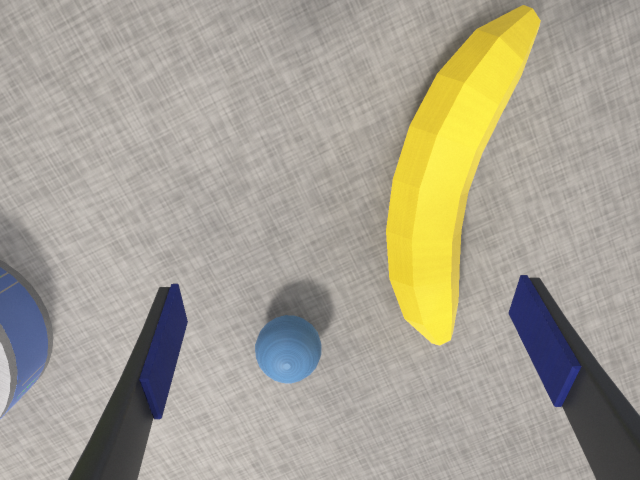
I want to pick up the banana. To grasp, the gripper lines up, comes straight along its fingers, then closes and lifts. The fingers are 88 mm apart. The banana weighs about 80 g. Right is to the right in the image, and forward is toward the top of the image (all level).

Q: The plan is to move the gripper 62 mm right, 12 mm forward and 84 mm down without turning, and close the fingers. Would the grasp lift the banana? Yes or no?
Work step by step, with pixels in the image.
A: Open fingertips: (375, 196) and (576, 192)
Their height above the table: 13 mm
Way in: clear.
The fingers overlap it by 19 mm from their tips.
Width at the pads: 33 mm
Once gripped, the pads press on it about 5° from head-on.
Weight: about 80 g
Center of mass: (443, 187)
The pads can hold that.
Answer: Yes
